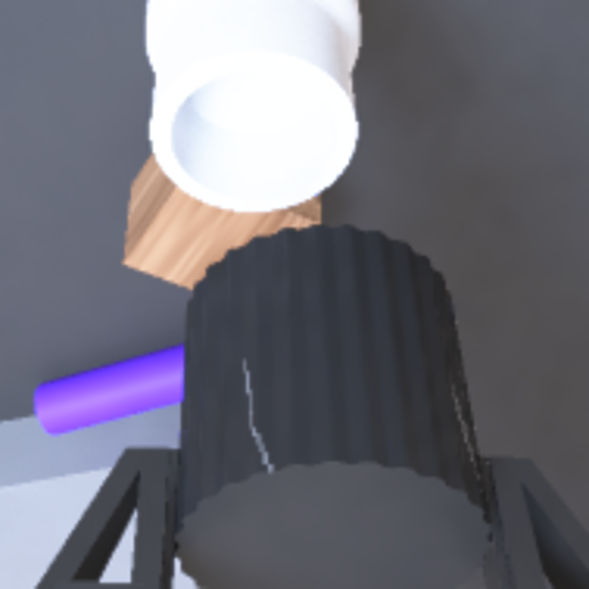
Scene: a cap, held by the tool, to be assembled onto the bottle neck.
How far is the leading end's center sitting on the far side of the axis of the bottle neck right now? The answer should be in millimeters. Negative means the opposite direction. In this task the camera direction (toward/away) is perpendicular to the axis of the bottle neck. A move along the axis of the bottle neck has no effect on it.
10

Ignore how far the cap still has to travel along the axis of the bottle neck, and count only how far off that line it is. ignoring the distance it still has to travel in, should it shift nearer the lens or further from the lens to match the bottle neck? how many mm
nearer the lens, 10 mm
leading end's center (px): (318, 319)
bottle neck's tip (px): (253, 139)
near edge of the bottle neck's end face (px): (249, 57)
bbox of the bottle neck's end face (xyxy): [155, 58, 352, 210]
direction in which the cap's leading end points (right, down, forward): [0.00, -0.72, 0.70]
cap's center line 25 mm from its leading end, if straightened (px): (330, 522)
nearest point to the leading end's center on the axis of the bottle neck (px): (254, 253)
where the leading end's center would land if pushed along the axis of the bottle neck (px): (311, 204)
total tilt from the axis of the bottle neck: 0°
